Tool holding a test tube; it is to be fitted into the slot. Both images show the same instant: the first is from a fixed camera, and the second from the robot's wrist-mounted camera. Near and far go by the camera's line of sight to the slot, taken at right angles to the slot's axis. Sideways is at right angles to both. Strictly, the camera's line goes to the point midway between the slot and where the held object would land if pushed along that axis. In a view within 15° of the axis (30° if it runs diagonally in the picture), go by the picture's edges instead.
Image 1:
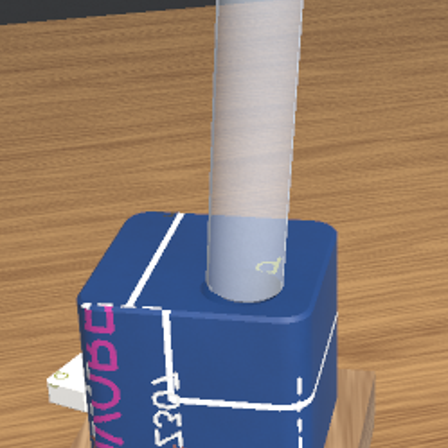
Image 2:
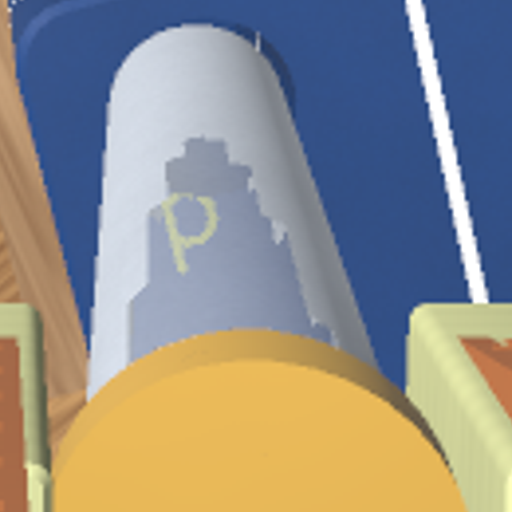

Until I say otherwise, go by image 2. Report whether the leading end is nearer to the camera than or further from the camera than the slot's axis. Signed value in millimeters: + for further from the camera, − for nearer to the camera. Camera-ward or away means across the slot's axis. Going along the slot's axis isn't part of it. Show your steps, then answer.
Image 2: leading end at (196, 108), slot at (204, 108)
Image 1: leading end at (244, 284), slot at (241, 287)
Let g be the gap along the axis, d the offset away from image 2's camera, and s the offset to the right in image 2
s ≈ -1.0 mm
In image 2 it looks -0.4 mm out along the axis: 0.29 g + 0.96 d + 0.01 s = -0.4
In image 1 it looks 0.6 mm out along the axis: 0.89 g + 0.46 d = 0.6
Solving: g = 1.0 mm, d = -0.7 mm
=> -0.7
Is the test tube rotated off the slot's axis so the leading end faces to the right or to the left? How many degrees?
4 deg right
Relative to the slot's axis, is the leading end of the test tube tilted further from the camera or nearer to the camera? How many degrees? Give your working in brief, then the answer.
If it were straight, the test tube would be seen about 17° from end-on
It's seen about 14° from end-on
Its back end leans 17 - 14 = 3° nearer to the camera, so its leading end points further from the camera
=> 3 deg further
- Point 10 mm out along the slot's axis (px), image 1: (239, 254)
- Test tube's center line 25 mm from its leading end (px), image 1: (248, 204)
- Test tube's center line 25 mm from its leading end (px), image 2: (203, 163)
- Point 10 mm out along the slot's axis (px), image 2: (216, 130)
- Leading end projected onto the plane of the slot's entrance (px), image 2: (194, 106)
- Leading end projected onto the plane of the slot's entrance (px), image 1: (244, 288)
